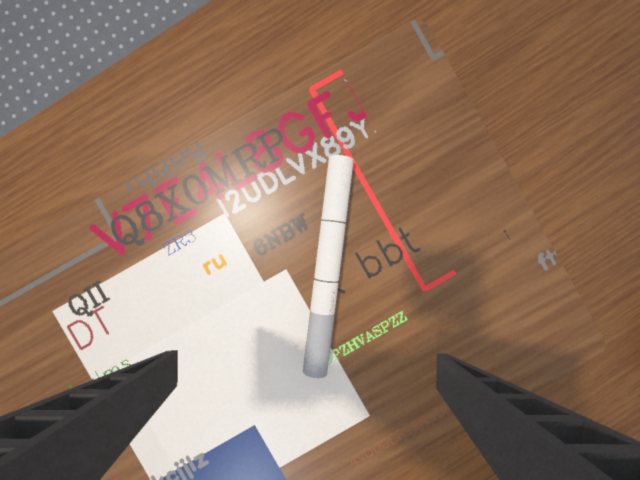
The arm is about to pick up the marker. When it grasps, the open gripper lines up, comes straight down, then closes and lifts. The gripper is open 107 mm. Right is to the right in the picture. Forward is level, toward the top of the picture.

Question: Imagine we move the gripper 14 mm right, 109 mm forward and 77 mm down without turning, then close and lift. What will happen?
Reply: It's held firmly, and lifts cleanly.
